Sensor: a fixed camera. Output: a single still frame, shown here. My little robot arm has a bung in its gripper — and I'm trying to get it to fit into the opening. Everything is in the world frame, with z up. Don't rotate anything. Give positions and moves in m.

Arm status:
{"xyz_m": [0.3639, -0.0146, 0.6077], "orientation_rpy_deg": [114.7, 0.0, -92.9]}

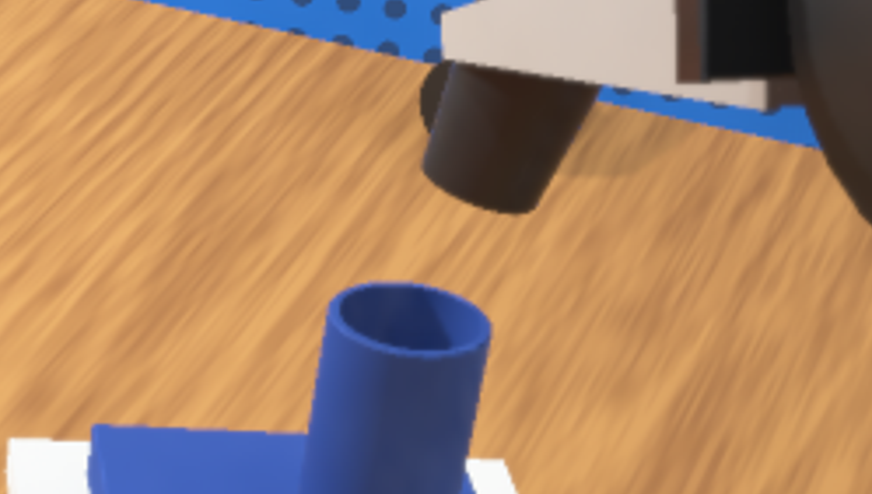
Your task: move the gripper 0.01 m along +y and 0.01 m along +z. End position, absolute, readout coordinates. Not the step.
[0.3639, -0.0046, 0.6177]

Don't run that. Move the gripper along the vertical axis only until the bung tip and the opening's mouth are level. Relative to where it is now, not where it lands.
[0.0000, 0.0000, -0.0232]
